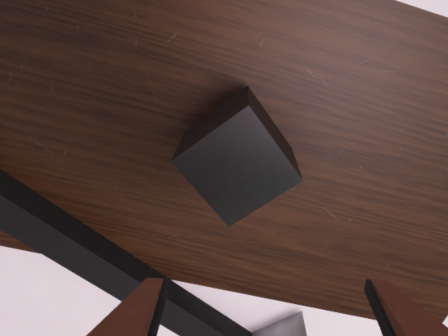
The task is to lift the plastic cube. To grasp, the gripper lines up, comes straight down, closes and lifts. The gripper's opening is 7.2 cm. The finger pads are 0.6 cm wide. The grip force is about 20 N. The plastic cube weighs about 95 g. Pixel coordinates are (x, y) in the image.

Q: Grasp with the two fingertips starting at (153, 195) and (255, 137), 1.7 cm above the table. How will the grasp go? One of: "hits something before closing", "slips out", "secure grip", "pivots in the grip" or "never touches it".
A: hits something before closing
